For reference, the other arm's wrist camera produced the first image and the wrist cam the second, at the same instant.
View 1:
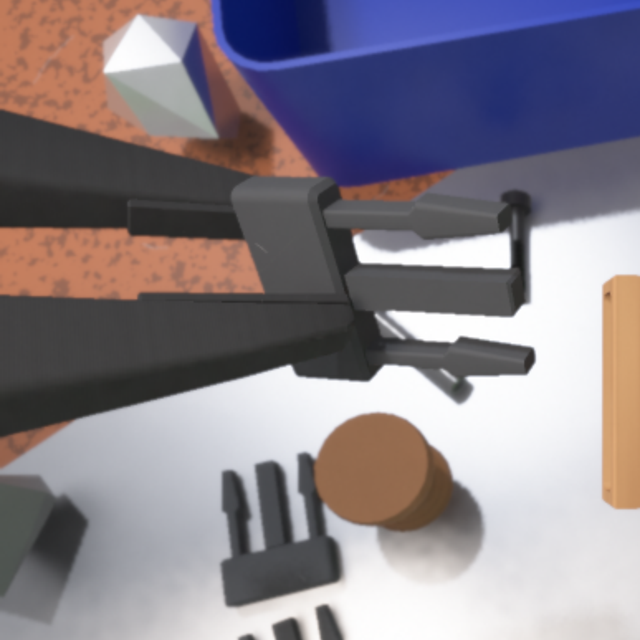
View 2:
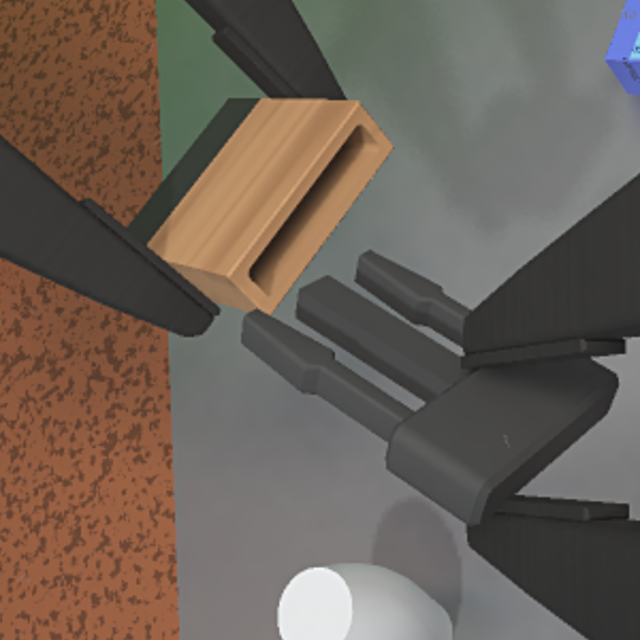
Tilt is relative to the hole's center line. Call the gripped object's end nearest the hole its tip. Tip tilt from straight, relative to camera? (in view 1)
27° toward the camera.

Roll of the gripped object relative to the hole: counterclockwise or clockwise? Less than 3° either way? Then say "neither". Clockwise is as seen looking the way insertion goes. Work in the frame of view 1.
Clockwise

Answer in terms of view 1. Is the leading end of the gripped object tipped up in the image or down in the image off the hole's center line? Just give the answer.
Down

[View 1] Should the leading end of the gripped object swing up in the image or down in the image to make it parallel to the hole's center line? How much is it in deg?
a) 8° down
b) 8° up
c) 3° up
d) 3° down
c

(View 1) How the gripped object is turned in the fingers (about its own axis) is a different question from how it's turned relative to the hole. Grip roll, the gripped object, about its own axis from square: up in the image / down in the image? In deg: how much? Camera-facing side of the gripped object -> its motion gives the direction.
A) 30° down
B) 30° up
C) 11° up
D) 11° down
B
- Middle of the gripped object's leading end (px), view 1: (518, 293)
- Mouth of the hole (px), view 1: (607, 391)
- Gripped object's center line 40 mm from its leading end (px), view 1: (300, 282)
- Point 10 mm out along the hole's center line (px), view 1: (546, 391)
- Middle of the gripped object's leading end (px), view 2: (309, 294)
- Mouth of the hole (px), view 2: (315, 209)
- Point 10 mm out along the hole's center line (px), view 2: (351, 214)
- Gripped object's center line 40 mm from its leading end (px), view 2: (523, 430)
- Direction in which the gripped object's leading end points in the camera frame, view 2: [-0.77, -0.51, 0.38]
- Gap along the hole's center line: 14.6 mm
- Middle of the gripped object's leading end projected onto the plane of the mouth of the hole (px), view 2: (258, 281)
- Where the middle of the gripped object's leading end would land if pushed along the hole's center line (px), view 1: (607, 295)

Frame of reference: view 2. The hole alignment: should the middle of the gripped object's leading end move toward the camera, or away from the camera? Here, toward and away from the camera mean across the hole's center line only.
Away

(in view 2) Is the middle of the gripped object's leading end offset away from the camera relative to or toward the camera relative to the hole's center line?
Toward
